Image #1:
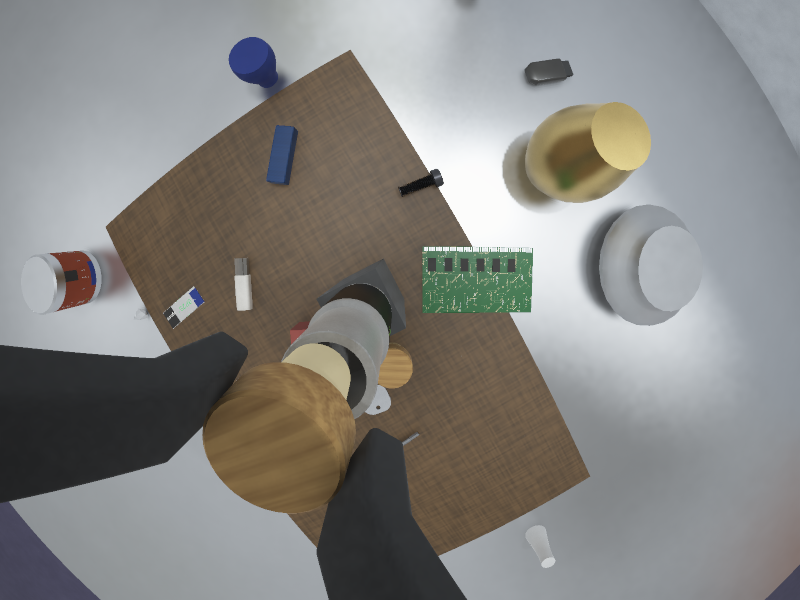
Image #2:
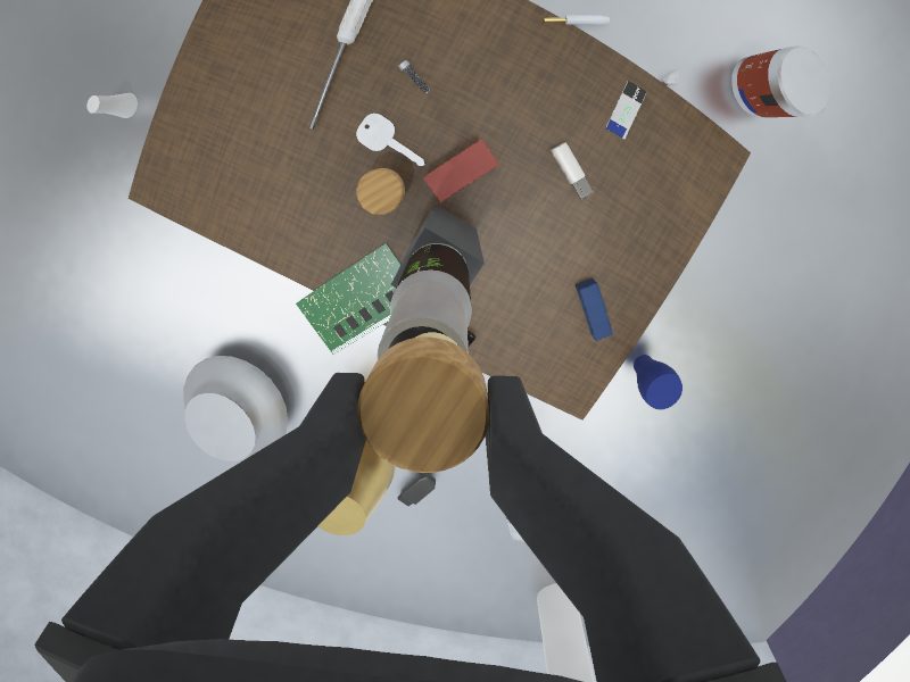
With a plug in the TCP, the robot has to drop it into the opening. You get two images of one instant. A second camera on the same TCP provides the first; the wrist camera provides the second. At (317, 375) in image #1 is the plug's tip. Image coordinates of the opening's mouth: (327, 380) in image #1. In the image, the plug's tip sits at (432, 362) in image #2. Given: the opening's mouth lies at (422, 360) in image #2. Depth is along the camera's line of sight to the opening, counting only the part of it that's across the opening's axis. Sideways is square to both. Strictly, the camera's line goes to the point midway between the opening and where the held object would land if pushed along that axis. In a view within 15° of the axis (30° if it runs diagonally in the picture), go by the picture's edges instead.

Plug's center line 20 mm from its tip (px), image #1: (299, 406)
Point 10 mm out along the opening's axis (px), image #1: (321, 391)
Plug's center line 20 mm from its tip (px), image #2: (428, 382)
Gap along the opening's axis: 1.4 mm
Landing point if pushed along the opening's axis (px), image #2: (432, 360)
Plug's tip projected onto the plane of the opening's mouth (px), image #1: (318, 373)
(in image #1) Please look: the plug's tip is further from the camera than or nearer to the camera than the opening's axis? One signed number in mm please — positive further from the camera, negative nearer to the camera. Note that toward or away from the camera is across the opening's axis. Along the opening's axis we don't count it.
-0.3
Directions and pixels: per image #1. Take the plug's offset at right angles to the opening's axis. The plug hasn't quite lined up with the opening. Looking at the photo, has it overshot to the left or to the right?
It has overshot to the left.
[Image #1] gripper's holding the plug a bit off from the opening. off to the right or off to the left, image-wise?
to the left
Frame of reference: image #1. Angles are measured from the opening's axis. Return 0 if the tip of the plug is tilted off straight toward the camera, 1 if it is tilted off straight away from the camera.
0
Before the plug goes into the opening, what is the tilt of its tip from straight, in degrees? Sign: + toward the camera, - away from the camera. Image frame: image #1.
+7°
